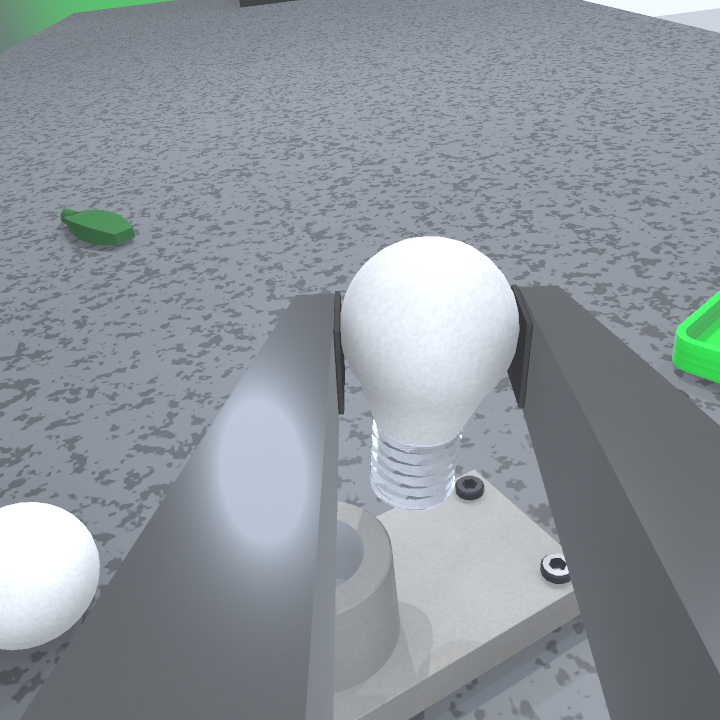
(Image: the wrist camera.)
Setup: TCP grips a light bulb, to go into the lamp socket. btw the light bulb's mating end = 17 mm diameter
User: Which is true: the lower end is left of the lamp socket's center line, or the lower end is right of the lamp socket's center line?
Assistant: Right
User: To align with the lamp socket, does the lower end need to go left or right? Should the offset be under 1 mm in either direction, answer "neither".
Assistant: Left
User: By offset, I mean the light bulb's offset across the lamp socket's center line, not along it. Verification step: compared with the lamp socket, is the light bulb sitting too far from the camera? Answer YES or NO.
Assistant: YES
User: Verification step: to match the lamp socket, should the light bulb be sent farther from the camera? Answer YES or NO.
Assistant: NO
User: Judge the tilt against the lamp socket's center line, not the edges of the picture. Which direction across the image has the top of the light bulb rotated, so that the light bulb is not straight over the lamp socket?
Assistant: Right
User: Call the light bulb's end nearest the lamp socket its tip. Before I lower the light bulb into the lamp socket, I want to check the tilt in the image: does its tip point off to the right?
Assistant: No
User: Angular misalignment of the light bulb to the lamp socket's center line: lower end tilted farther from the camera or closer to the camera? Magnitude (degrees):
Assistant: Farther, 2 degrees
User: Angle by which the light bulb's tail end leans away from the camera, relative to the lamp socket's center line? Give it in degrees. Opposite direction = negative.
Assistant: -2
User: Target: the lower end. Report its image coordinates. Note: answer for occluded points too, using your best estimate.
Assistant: (411, 483)
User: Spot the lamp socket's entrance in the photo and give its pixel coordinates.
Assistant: (313, 553)
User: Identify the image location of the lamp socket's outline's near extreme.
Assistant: (315, 593)
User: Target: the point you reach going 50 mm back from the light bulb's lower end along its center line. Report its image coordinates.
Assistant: (436, 250)
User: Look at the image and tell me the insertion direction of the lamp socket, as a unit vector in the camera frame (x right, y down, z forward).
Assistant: [0.10, 0.84, 0.53]
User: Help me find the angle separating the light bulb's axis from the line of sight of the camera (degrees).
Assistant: 48 degrees
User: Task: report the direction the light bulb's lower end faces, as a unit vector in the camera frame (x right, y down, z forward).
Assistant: [-0.04, 0.84, 0.55]
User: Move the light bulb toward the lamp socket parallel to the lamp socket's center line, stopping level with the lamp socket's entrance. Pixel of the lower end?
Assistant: (411, 490)
